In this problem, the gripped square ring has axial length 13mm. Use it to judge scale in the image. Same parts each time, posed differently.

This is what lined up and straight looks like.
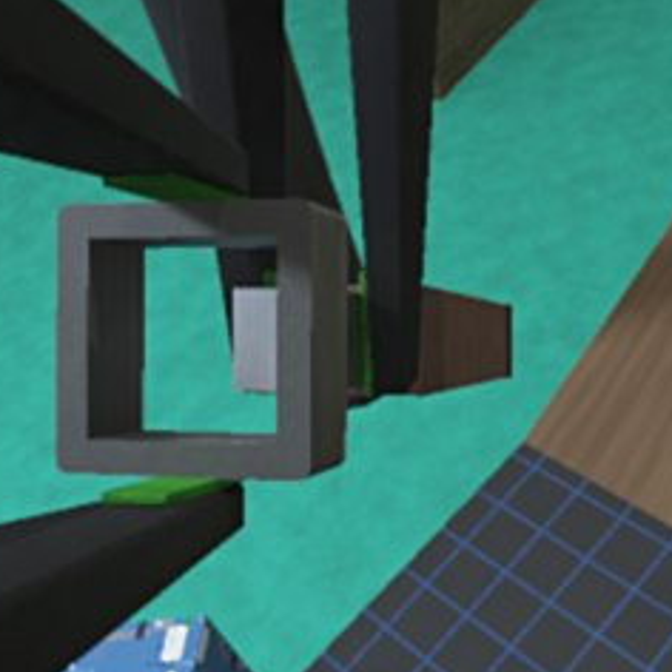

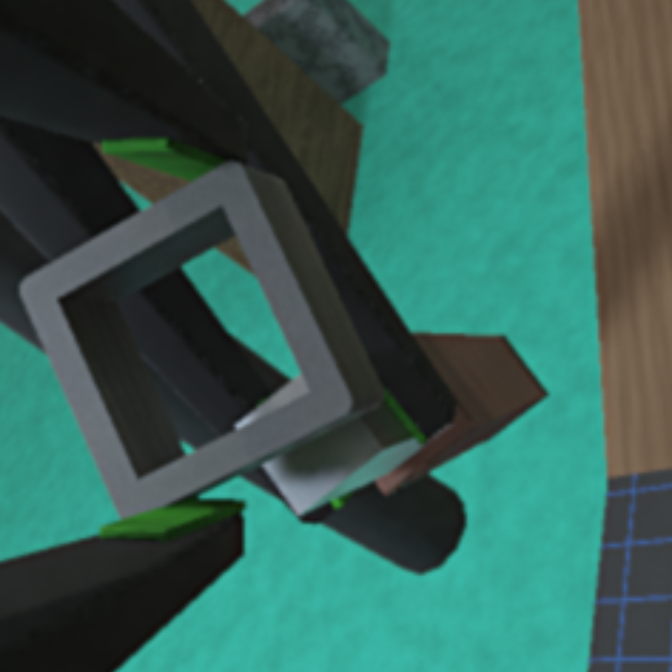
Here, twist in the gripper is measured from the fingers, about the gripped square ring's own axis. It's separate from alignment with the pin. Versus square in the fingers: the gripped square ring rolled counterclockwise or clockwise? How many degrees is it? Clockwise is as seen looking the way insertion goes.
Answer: Counterclockwise, 27°
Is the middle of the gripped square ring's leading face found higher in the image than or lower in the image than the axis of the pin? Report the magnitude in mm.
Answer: Higher, 14 mm
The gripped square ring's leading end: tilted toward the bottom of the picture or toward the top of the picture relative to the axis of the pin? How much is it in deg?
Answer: Up, 1°
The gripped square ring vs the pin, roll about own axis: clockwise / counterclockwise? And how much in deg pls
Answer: Clockwise, 11°
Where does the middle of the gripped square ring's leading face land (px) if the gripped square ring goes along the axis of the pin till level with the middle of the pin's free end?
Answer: (253, 342)
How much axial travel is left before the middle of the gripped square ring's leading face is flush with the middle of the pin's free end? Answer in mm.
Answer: 8 mm

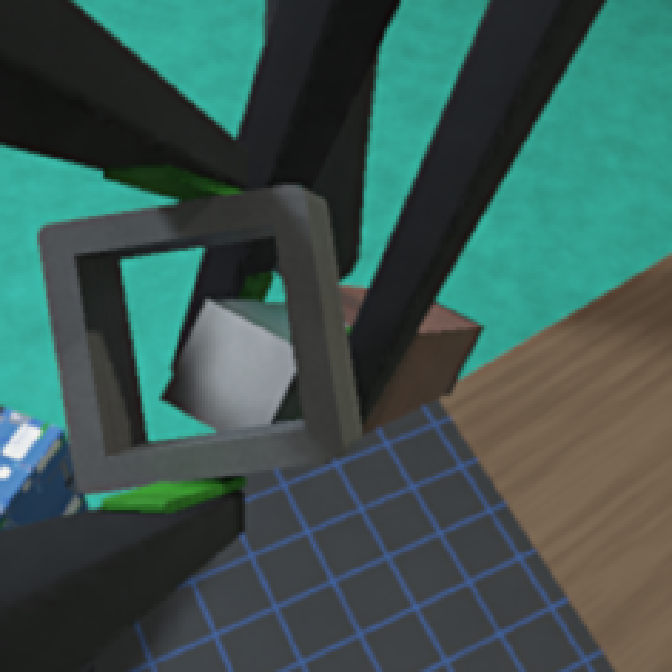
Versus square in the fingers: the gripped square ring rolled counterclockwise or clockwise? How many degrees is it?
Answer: Counterclockwise, 9°
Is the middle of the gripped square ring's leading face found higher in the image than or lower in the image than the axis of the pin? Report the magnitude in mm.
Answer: Higher, 5 mm
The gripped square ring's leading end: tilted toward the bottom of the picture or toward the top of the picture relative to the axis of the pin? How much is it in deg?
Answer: Up, 1°
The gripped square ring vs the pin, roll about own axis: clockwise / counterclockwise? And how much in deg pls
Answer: Counterclockwise, 36°
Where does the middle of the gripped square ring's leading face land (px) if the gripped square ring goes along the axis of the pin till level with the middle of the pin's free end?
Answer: (232, 337)
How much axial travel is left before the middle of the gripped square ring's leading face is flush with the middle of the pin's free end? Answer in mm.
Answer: 3 mm

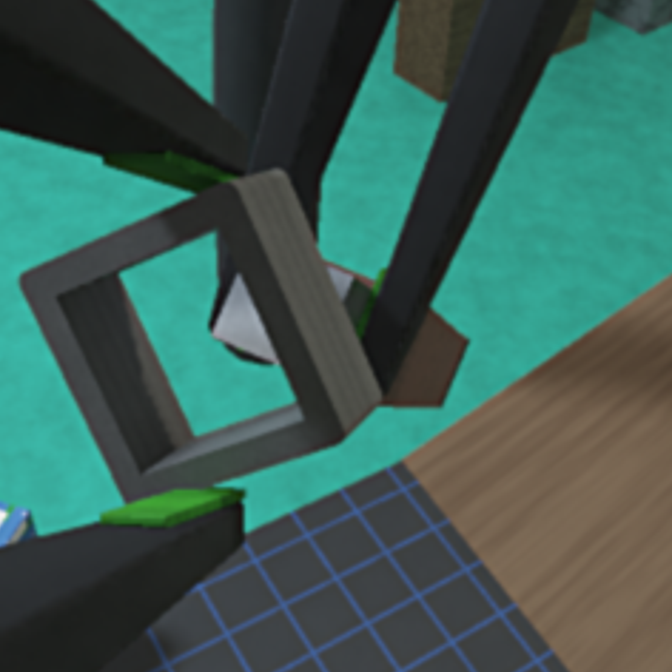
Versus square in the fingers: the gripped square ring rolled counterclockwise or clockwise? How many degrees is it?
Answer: Counterclockwise, 19°
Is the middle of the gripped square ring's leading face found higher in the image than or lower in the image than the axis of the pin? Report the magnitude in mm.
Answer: Lower, 5 mm
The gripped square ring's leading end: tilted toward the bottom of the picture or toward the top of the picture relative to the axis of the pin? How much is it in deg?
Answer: Up, 22°
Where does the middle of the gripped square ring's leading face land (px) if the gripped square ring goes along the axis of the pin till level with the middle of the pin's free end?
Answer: (249, 332)
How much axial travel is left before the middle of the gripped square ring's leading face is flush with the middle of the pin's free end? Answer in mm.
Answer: 8 mm

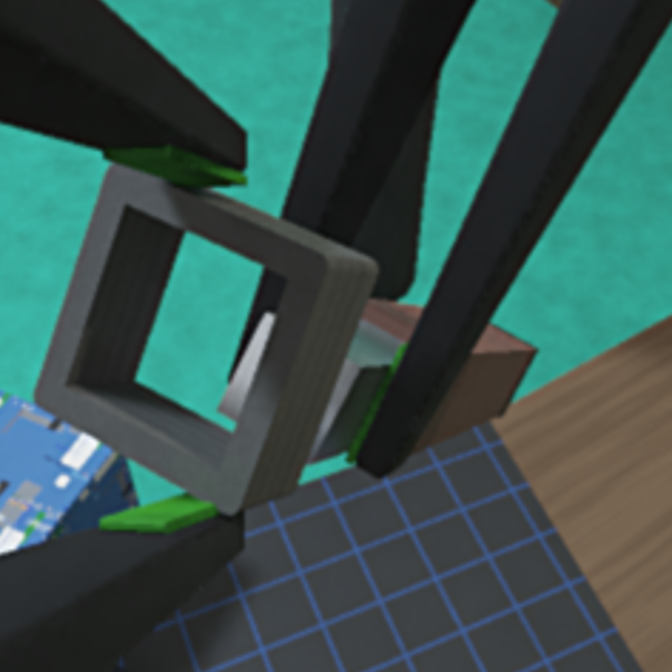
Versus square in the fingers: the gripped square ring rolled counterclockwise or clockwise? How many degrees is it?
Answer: Clockwise, 23°
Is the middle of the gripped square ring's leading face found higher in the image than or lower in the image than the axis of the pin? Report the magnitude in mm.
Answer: Higher, 8 mm
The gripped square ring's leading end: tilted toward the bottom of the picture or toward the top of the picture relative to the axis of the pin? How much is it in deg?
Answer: Up, 1°
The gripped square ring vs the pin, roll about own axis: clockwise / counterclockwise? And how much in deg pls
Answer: Counterclockwise, 5°
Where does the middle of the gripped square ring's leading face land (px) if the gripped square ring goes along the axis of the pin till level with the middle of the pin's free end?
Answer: (252, 333)
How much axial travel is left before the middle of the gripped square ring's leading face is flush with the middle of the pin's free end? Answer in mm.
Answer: 5 mm

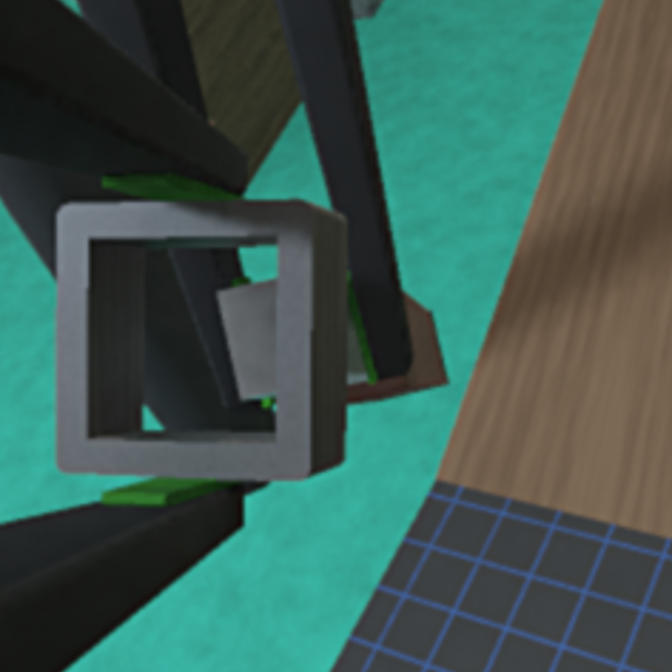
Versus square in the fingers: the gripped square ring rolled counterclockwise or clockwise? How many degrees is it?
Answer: 0°
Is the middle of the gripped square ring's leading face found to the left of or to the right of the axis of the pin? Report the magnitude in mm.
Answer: Left, 5 mm
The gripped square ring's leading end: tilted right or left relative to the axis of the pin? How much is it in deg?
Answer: Right, 9°
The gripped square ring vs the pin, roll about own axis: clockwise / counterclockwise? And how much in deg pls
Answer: Clockwise, 14°
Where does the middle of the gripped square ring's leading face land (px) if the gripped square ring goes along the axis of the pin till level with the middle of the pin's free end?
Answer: (243, 341)
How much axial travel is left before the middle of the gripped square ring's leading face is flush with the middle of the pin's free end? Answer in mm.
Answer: Can't tell exactly from nearly end-on: probably 0 to 9 mm. A side view would settle it.

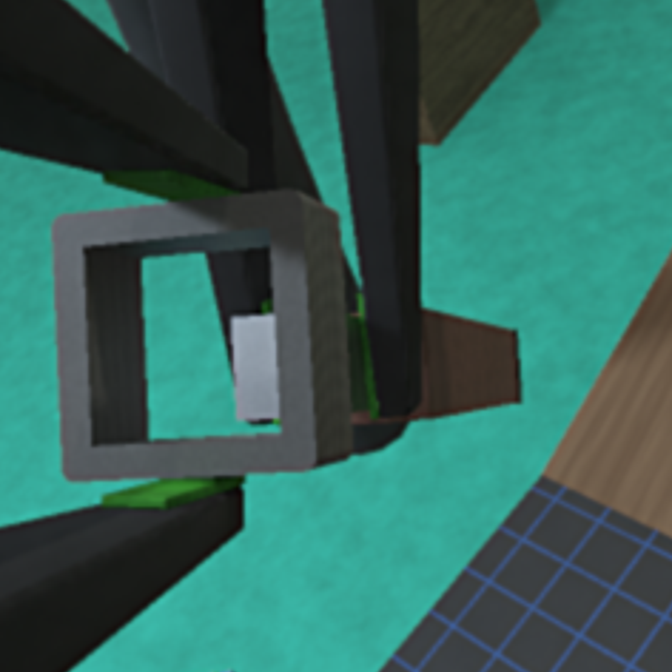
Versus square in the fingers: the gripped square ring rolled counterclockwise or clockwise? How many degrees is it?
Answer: Counterclockwise, 4°
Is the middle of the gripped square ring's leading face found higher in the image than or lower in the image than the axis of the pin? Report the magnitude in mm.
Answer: Higher, 3 mm
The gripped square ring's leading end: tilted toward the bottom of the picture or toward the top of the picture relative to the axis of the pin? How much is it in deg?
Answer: 0°
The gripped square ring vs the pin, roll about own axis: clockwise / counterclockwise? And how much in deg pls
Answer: 0°
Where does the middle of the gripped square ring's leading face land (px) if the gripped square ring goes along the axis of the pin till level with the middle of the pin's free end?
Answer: (280, 345)
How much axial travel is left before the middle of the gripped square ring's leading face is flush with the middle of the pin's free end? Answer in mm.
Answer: 17 mm

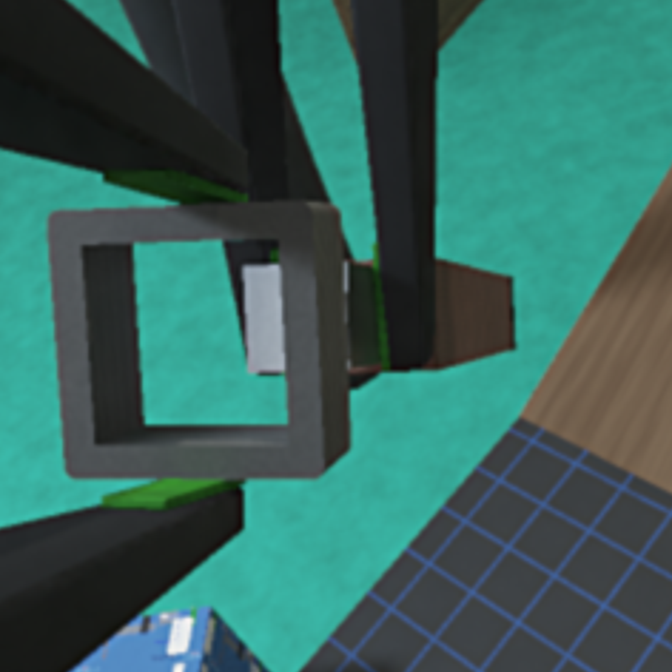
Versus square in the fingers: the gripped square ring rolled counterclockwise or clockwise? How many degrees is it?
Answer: Counterclockwise, 1°
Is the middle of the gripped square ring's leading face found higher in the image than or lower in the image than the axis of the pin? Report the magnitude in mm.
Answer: Lower, 2 mm
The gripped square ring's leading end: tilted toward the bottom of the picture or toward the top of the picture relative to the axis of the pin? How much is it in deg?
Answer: Up, 5°
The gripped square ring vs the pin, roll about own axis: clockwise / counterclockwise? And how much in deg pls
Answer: Clockwise, 1°
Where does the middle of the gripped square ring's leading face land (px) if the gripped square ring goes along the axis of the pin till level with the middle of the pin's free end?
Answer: (264, 331)
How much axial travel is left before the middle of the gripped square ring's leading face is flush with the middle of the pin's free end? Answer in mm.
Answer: 13 mm
